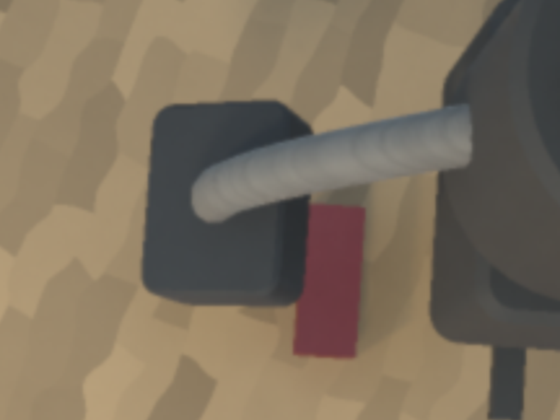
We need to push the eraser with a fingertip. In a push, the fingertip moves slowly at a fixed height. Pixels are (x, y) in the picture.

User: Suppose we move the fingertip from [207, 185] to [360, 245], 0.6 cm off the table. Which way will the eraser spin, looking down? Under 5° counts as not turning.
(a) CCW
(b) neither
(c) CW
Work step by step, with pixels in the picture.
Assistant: In the picture, it goes mostly right.
The center of mass is at [328, 281].
The push's line passes above the center of mass.
Pushing right, above the center of mass, turns it clockwise.
Answer: c
